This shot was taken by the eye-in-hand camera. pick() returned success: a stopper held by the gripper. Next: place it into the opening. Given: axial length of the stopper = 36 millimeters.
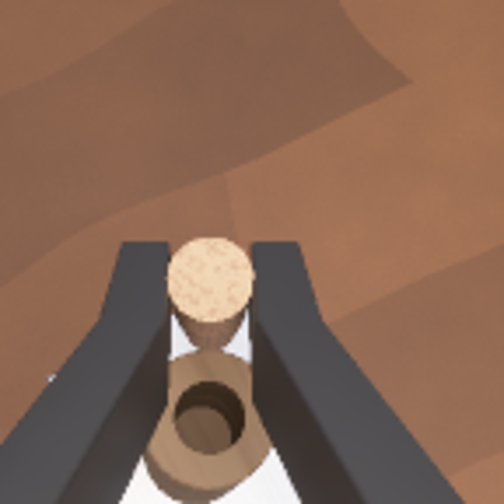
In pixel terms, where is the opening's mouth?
[209, 417]

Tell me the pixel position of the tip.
[210, 326]

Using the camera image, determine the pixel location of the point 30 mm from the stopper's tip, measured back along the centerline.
[210, 288]

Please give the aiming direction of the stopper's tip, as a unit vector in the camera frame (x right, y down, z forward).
[0.00, 0.37, 0.93]

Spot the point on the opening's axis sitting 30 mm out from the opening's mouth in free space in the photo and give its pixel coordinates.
[219, 393]

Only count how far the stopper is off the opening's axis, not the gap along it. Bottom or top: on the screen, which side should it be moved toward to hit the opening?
bottom

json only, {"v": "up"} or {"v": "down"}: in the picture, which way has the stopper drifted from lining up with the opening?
{"v": "up"}

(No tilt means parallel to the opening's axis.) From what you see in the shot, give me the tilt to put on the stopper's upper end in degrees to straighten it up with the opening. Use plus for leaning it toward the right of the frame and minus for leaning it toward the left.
3°

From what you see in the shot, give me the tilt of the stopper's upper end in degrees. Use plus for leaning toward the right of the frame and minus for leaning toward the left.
-3°

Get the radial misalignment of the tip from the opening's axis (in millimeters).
17.9 mm
